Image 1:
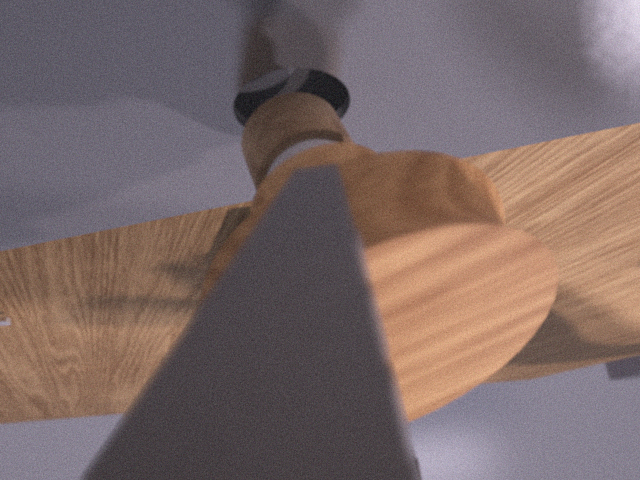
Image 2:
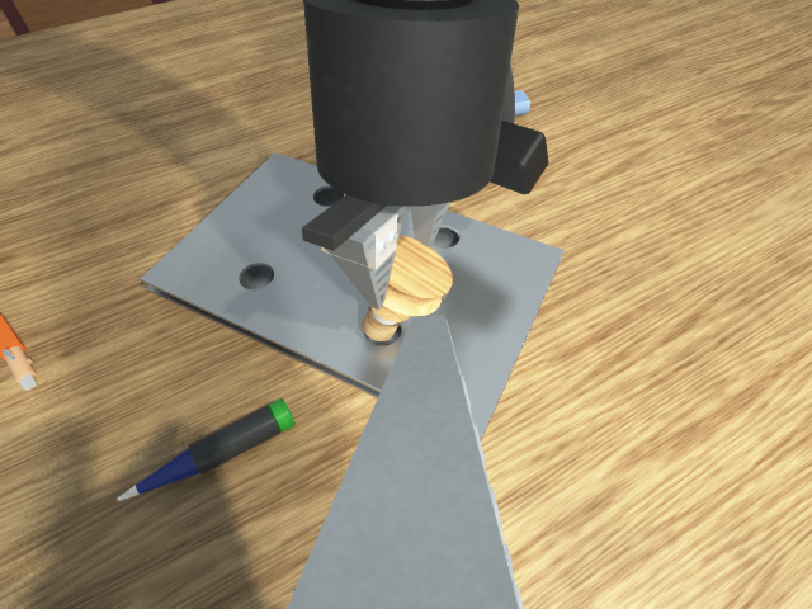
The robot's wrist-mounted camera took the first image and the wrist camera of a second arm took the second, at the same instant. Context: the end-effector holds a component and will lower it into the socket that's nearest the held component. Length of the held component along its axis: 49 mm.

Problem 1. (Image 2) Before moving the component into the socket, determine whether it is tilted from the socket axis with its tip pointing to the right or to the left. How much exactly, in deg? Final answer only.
23 deg left

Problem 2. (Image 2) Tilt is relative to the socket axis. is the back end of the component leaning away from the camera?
yes

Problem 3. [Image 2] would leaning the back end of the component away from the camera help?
no

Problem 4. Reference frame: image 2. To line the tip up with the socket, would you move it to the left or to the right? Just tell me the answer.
right

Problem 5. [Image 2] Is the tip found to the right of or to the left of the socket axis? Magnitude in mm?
3.1 mm left

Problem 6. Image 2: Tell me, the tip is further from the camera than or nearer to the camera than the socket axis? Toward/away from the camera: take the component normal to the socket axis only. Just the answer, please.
nearer

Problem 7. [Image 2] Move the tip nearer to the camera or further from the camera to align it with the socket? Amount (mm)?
1.8 mm further
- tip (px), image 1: (289, 135)
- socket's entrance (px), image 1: (292, 107)
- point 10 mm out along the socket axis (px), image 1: (297, 154)
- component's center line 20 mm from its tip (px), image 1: (323, 205)
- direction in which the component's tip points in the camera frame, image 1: [-0.31, -0.69, 0.66]
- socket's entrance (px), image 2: (382, 329)
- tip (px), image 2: (377, 328)
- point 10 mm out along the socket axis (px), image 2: (382, 319)
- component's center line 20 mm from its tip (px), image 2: (390, 304)
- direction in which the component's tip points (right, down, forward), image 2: [-0.38, 0.67, 0.64]
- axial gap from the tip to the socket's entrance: 3.8 mm
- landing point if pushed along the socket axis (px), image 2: (377, 332)
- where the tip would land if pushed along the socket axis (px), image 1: (288, 118)
